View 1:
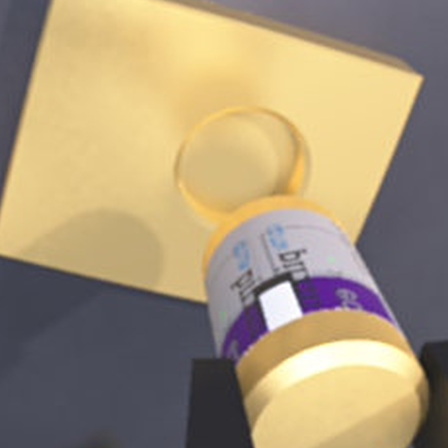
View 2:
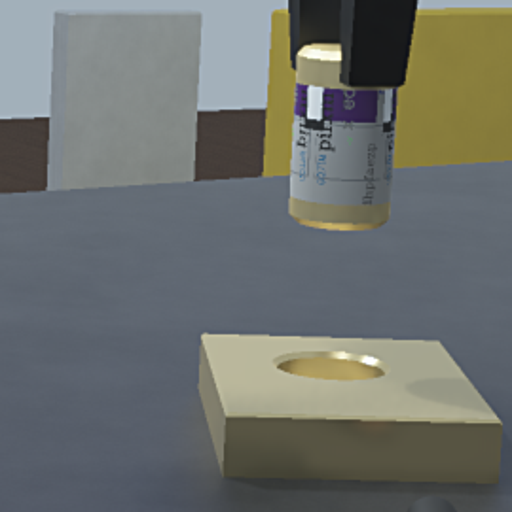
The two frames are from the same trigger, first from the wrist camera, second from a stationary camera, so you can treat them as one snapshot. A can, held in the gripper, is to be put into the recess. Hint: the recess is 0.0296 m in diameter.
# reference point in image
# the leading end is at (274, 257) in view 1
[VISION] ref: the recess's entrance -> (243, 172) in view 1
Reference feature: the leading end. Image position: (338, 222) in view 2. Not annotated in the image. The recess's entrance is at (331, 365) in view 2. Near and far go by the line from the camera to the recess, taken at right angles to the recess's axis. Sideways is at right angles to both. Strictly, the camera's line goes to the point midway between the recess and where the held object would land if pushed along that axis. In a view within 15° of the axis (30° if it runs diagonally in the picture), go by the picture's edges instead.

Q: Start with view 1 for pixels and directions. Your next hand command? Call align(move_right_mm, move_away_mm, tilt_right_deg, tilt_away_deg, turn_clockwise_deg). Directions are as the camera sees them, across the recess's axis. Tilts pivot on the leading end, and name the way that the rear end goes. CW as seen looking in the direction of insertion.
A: align(0.2, 0.6, 0, 0, 0)
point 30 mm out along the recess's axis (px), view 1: (266, 234)
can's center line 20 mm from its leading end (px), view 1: (296, 318)
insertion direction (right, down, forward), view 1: [-0.01, -0.34, 0.94]
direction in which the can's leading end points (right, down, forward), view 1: [-0.01, -0.33, 0.94]
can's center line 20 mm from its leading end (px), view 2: (343, 149)
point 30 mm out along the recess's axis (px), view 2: (337, 257)
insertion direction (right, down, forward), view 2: [-0.05, 0.99, 0.13]
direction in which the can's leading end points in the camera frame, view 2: [-0.05, 0.99, 0.13]
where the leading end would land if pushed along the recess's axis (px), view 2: (330, 365)
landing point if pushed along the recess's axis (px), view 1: (241, 171)
